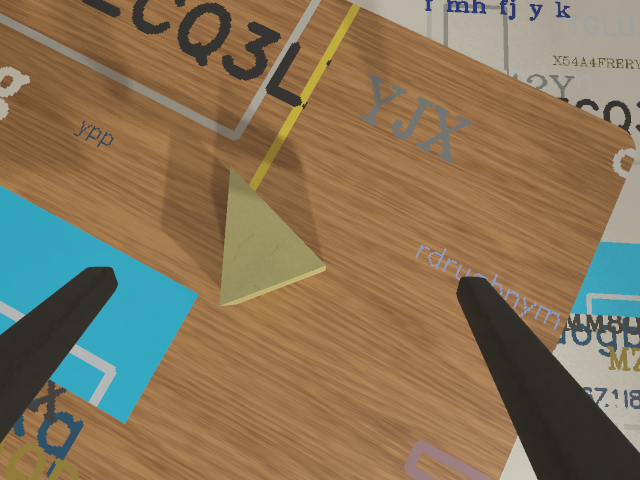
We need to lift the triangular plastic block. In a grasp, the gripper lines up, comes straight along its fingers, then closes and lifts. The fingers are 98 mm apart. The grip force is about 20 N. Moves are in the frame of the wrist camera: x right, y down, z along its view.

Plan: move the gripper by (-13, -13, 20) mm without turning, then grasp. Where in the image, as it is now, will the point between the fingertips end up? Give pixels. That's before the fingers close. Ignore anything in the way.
(252, 236)

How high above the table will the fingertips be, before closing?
25 mm

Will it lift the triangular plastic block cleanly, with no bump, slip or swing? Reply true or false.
false

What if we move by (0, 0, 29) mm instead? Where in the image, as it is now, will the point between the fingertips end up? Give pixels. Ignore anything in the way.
(293, 272)

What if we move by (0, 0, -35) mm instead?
(269, 302)

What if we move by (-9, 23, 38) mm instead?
(271, 329)

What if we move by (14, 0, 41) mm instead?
(331, 269)

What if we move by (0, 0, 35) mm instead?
(294, 271)

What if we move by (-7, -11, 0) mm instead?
(261, 241)

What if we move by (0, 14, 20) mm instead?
(291, 317)
